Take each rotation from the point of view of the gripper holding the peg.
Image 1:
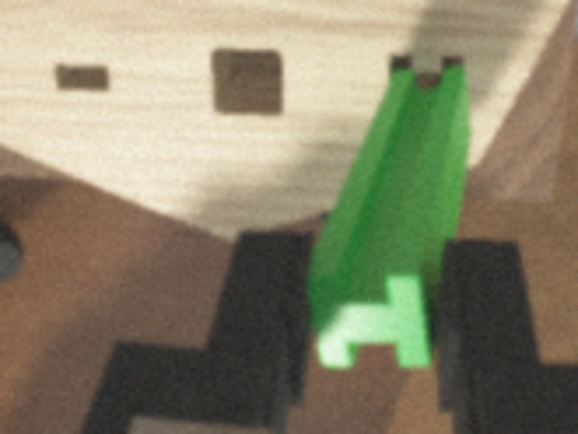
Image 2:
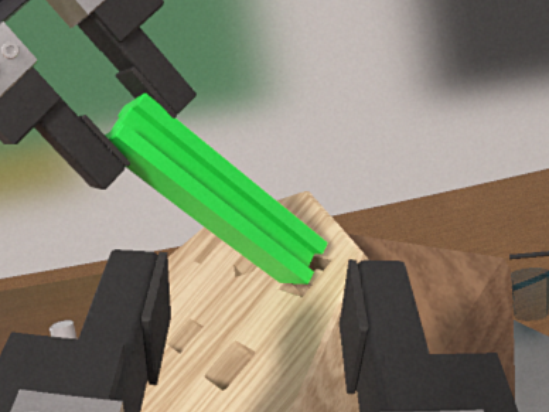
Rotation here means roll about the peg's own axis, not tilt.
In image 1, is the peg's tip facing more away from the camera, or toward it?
Away
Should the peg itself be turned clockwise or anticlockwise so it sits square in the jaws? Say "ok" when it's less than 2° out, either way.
Clockwise
